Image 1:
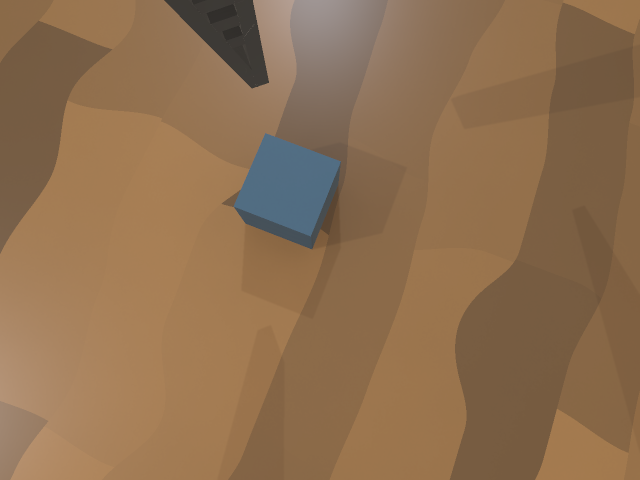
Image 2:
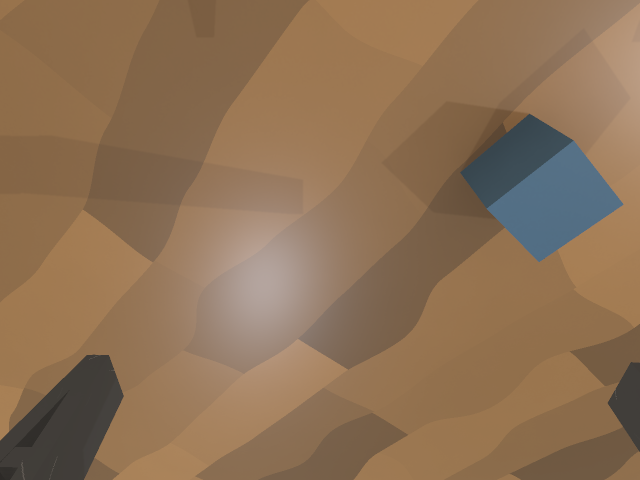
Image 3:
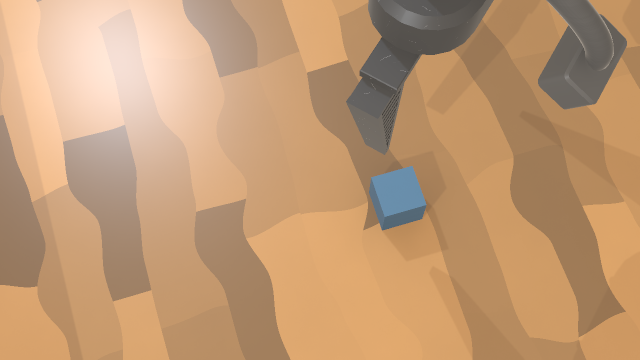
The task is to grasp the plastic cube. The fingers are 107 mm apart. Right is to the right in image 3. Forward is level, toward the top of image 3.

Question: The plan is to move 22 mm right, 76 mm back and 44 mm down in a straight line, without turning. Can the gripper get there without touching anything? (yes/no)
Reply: yes
